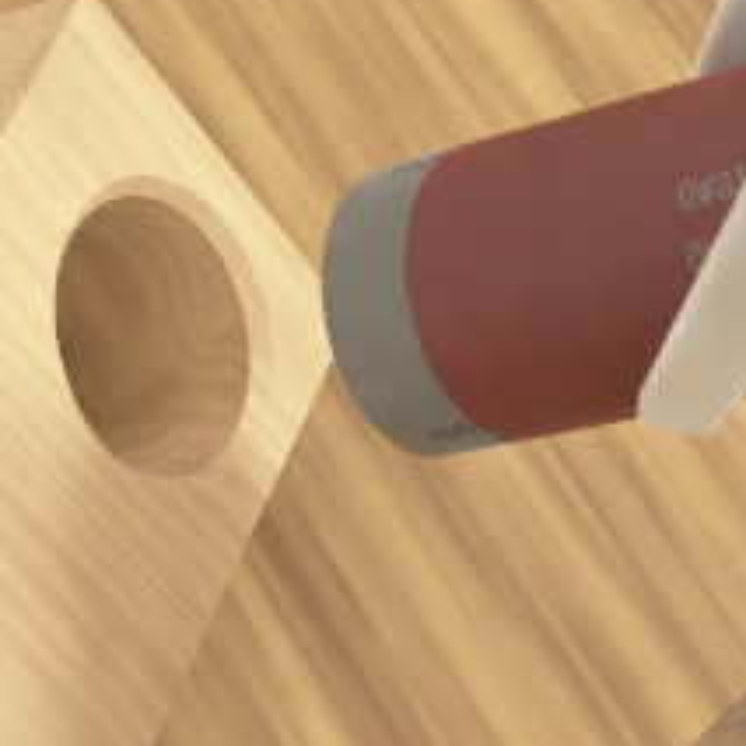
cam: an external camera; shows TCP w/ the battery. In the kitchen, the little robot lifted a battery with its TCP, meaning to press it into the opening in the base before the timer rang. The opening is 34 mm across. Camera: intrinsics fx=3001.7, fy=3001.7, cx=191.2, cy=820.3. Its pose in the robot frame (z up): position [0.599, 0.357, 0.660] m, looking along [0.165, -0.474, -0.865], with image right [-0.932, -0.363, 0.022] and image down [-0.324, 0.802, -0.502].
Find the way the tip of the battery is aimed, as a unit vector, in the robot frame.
[0.77, 0.00, -0.64]

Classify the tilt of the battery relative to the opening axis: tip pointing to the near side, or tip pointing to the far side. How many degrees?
0.0°

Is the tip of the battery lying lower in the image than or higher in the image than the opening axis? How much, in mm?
4.4 mm lower

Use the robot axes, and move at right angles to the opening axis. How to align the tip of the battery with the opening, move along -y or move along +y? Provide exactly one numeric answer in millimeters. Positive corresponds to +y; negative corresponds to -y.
-0.1

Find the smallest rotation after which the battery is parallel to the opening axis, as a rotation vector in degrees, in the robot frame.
[0, 0, 0]

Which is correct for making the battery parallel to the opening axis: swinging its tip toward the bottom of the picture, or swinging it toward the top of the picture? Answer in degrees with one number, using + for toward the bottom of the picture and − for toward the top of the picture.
0.0

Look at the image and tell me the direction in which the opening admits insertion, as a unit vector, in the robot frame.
[0.77, 0.00, -0.64]

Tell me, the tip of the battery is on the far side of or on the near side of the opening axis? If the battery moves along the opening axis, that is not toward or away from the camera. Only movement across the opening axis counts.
far side

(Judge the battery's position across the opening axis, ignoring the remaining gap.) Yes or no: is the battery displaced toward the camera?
No
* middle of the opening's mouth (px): (167, 333)
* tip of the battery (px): (413, 312)
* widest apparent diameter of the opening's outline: 287 px
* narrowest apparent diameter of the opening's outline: 189 px
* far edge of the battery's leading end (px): (496, 291)
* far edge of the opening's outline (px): (256, 312)
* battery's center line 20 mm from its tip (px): (557, 278)
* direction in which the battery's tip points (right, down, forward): [-0.73, 0.07, 0.68]
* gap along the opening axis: 33.9 mm
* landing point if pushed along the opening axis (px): (193, 365)
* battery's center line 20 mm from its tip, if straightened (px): (557, 278)
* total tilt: 0.0°
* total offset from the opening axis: 5.5 mm
